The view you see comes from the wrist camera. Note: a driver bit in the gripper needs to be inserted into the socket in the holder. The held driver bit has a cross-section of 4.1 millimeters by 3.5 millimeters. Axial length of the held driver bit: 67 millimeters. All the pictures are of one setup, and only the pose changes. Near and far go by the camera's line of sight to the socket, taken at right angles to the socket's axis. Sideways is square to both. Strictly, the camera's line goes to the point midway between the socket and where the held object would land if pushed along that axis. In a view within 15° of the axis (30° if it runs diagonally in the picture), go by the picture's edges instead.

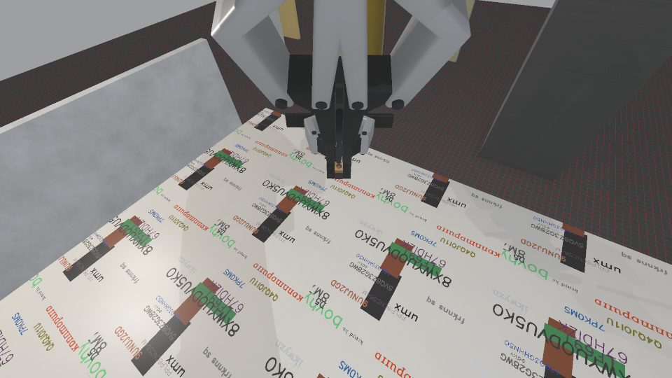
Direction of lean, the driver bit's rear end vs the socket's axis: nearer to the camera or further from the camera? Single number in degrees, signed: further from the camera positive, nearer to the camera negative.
0

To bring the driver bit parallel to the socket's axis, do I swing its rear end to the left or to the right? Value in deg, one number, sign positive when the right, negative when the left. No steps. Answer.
0

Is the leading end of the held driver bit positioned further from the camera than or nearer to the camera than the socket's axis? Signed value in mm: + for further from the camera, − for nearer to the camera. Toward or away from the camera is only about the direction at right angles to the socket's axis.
0

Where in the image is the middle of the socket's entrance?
[338, 166]

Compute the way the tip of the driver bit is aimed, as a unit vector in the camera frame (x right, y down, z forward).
[0.01, 0.25, 0.97]

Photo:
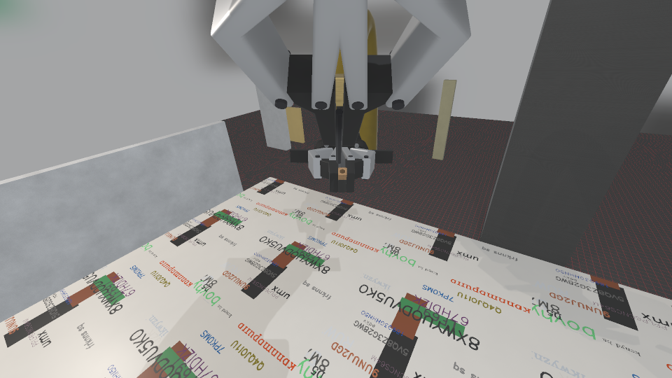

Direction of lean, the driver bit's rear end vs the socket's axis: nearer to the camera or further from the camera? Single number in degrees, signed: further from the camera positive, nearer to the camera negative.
-21

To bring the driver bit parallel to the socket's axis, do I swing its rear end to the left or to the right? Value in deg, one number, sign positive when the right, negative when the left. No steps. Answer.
0

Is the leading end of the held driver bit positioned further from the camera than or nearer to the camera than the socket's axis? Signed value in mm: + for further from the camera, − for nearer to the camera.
1

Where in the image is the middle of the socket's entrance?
[342, 171]

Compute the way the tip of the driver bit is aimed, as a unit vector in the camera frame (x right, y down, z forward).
[0.01, 0.25, 0.97]

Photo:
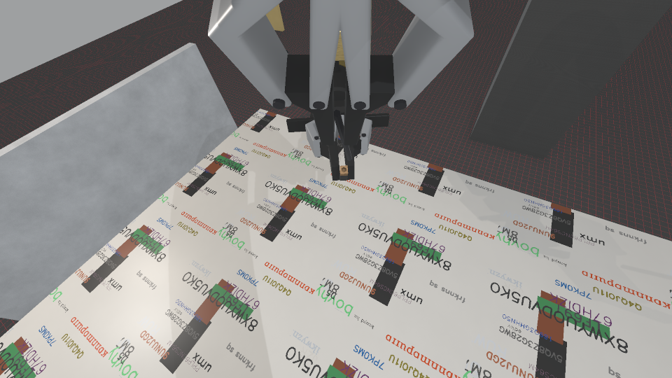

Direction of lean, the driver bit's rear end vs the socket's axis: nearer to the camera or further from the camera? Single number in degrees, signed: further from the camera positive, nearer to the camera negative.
-1

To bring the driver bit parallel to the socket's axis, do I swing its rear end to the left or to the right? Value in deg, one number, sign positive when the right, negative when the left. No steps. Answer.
8

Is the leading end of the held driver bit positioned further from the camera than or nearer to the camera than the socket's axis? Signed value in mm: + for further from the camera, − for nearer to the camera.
1

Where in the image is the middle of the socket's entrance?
[343, 169]

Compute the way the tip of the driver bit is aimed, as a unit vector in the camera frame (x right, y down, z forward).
[0.15, 0.21, 0.97]

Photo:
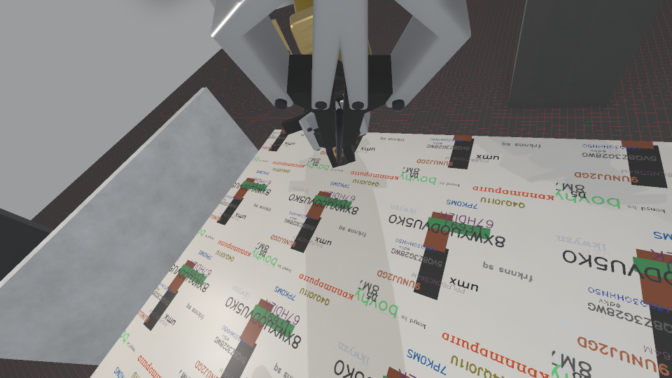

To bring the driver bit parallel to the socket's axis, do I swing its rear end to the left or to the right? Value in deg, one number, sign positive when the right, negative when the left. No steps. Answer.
-11

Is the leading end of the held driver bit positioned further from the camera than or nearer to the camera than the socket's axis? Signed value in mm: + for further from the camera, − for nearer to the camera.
-10

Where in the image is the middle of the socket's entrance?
[337, 150]

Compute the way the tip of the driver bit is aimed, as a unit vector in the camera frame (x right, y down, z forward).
[0.01, 0.25, 0.97]

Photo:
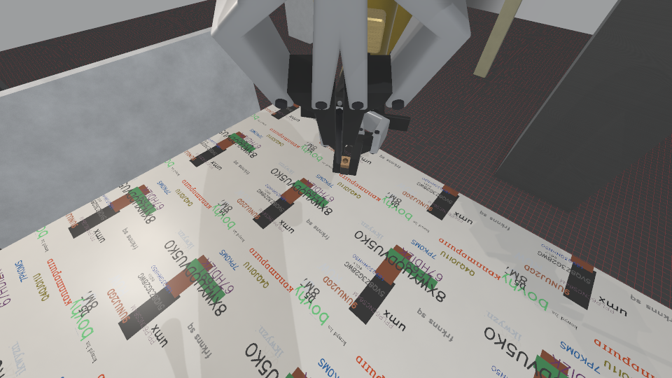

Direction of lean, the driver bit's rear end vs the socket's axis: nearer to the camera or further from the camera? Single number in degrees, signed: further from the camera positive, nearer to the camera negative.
0

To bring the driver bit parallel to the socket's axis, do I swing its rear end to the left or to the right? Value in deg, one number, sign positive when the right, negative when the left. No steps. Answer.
0

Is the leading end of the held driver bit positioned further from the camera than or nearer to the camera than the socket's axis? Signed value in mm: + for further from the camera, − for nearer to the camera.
-3

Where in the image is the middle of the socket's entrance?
[345, 160]

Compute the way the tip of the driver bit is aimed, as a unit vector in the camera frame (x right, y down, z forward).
[0.01, 0.25, 0.97]
